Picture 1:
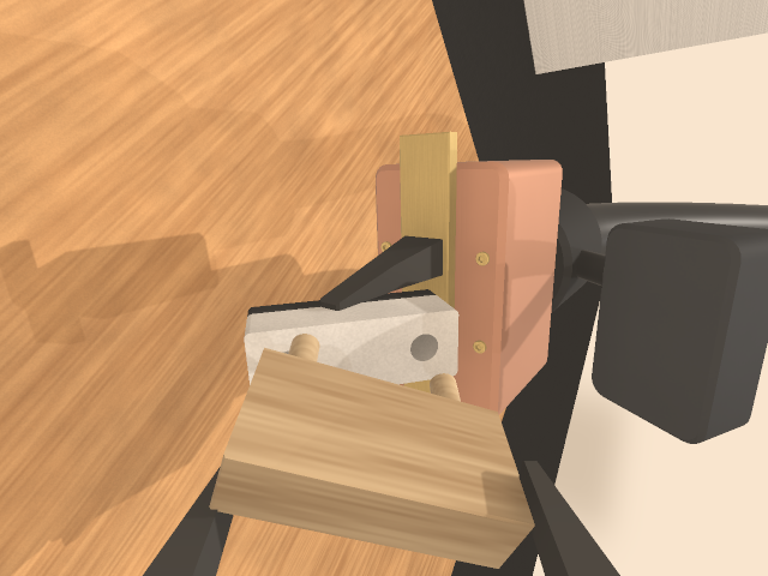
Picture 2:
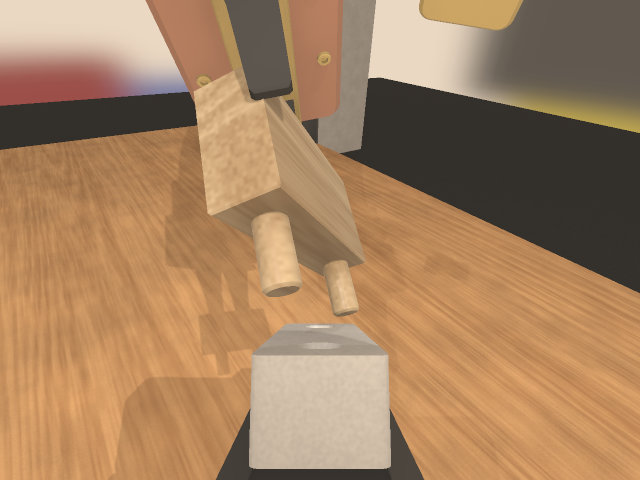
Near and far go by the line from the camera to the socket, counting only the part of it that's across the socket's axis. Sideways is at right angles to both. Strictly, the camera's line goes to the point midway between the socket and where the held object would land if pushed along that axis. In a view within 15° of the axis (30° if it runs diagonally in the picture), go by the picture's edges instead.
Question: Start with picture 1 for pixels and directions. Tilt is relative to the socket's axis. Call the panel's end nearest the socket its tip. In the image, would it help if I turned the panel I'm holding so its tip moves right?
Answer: No

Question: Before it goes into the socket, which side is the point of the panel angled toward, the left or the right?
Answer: It's angled toward the right.

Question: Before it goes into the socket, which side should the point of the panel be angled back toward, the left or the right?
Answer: It should be angled back toward the left.

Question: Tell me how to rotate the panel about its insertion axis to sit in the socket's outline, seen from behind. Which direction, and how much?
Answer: Counterclockwise, 20 degrees

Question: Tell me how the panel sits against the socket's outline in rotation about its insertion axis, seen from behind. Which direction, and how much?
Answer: Clockwise, 20 degrees

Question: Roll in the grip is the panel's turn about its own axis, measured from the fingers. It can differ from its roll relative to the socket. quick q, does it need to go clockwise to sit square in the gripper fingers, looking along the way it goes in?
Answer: no

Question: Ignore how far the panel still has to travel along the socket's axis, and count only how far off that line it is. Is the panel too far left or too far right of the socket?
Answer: right

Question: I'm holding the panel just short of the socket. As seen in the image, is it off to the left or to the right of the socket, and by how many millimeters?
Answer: To the right, 3.2 mm

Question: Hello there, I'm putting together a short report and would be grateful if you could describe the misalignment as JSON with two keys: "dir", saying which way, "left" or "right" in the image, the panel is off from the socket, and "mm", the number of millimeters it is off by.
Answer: {"dir": "right", "mm": 3.2}

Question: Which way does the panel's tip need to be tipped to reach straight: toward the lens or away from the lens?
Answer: Away from the lens, by 7°.
